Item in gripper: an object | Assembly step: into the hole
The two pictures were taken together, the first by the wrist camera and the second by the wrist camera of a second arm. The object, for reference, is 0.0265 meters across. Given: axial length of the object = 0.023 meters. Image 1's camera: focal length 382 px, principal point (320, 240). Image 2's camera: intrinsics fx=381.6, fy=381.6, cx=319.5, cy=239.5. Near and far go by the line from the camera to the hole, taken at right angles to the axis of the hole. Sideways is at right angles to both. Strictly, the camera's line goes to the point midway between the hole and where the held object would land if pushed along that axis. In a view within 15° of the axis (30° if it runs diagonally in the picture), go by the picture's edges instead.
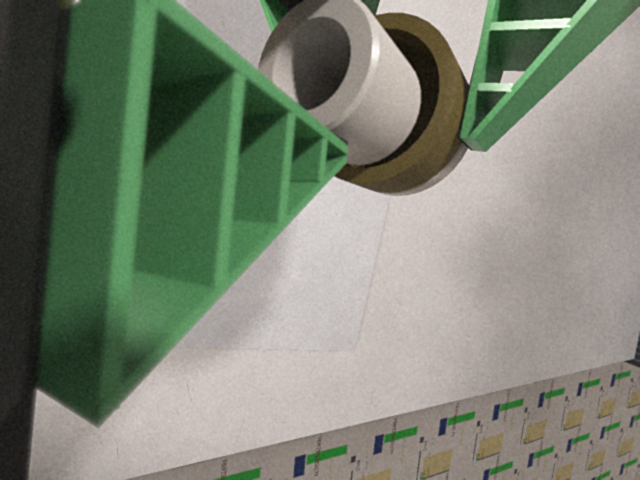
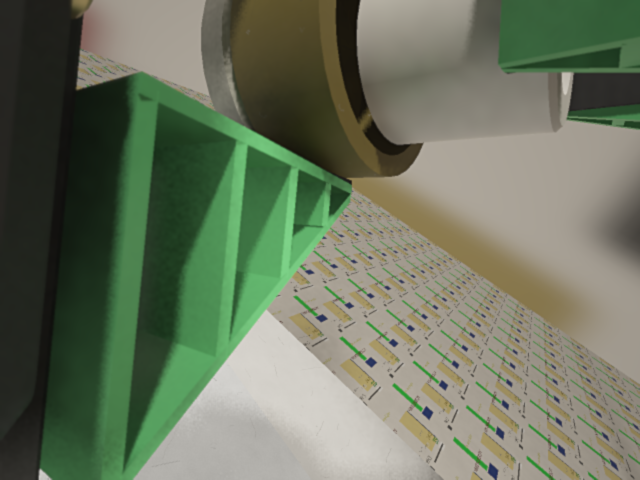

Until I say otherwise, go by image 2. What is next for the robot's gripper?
It's lined up and straight, so slide it straight in.
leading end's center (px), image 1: (364, 108)
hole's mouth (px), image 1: (369, 99)
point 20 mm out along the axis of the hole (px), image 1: (325, 61)
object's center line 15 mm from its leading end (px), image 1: (332, 82)
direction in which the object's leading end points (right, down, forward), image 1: [0.53, 0.05, 0.85]
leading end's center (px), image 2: (398, 61)
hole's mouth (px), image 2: (391, 52)
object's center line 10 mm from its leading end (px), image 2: (461, 48)
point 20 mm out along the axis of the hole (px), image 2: (534, 19)
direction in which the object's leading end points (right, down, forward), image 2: [-0.80, -0.08, 0.59]
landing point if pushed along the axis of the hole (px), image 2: (397, 61)
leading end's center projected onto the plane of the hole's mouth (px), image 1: (365, 108)
